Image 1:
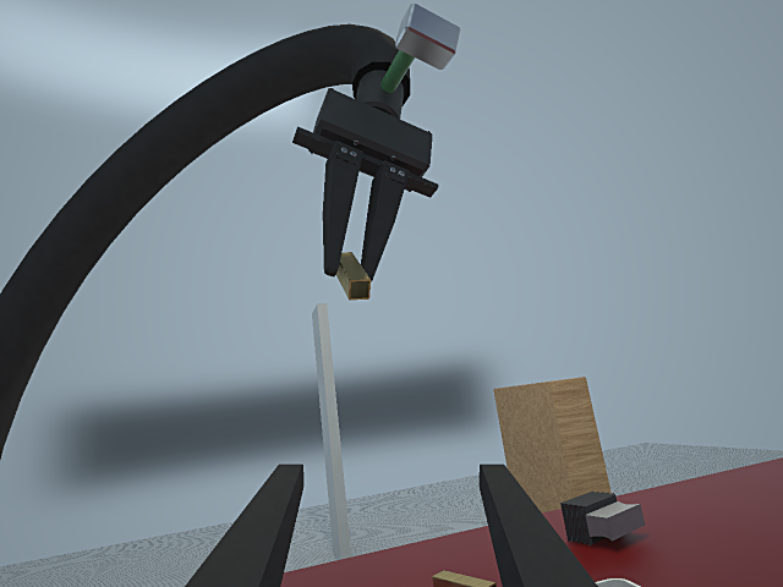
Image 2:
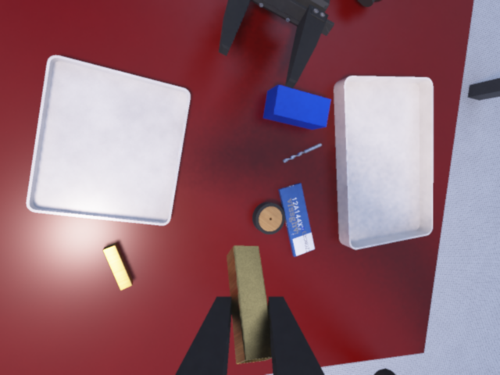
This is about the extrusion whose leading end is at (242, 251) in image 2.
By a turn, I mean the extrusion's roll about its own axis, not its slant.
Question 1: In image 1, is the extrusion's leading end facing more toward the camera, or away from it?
toward

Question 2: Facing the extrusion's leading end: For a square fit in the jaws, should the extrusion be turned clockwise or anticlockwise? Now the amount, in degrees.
clockwise, 18.3°

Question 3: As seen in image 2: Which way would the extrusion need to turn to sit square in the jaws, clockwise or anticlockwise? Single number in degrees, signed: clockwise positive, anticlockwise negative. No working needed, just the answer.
-18.3

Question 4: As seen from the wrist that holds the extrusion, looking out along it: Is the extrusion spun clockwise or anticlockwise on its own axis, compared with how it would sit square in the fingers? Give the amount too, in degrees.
clockwise, 18.3°

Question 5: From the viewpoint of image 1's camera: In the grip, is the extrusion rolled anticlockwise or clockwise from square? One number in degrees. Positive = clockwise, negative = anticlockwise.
-18.3
